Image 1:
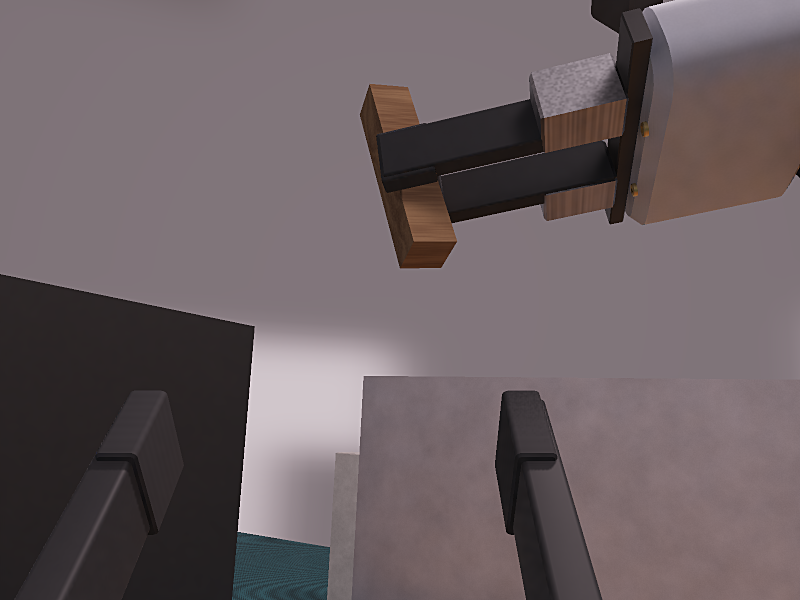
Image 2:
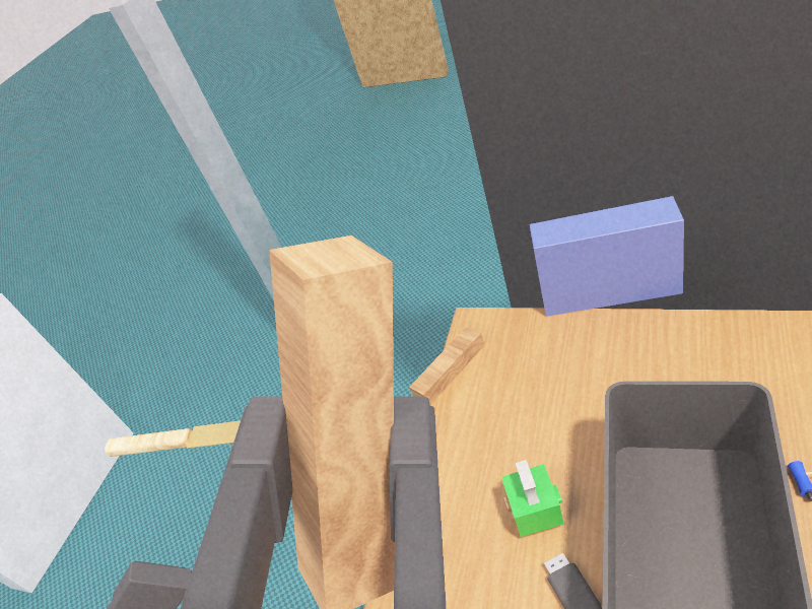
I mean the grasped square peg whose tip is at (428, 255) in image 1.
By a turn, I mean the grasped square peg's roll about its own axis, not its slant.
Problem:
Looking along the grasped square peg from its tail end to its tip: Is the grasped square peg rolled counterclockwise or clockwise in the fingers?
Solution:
Counterclockwise
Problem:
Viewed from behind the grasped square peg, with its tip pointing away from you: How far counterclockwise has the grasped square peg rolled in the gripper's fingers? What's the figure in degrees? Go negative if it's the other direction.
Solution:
+29.7
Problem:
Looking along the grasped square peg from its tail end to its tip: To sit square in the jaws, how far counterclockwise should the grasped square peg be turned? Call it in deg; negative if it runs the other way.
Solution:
-29.7
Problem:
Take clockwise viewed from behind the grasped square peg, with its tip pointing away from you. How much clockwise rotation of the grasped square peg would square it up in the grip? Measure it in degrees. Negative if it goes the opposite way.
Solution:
+29.7
